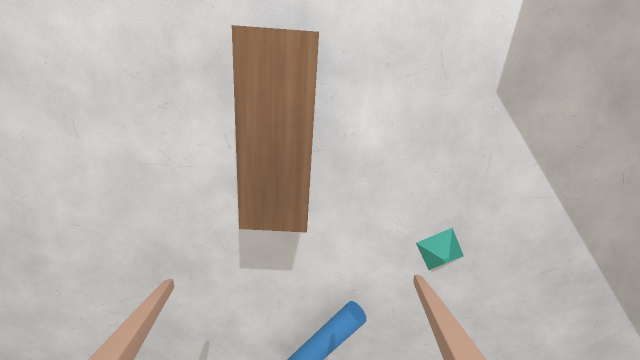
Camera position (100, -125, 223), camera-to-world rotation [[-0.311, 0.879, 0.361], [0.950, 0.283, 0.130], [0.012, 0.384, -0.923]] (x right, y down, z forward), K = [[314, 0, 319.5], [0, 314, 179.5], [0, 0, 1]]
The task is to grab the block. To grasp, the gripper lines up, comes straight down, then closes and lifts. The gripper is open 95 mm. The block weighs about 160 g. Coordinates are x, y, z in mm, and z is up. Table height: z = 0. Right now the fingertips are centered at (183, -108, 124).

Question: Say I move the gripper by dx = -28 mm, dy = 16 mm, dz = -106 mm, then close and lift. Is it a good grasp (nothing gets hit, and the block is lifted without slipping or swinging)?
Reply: No.

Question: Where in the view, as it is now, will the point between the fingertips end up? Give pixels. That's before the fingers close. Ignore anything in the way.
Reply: (338, 149)

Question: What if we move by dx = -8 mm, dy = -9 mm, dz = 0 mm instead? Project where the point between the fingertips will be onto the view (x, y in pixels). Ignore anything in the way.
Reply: (278, 259)

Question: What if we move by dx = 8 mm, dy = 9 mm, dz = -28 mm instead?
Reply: (311, 259)
